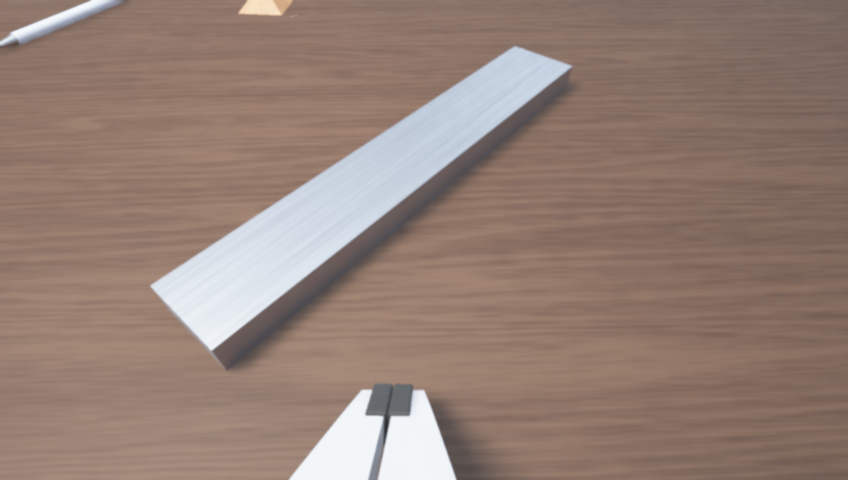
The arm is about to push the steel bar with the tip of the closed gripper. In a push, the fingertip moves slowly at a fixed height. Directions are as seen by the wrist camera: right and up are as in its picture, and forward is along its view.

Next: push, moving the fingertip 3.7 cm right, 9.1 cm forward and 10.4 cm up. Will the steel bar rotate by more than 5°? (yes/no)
yes
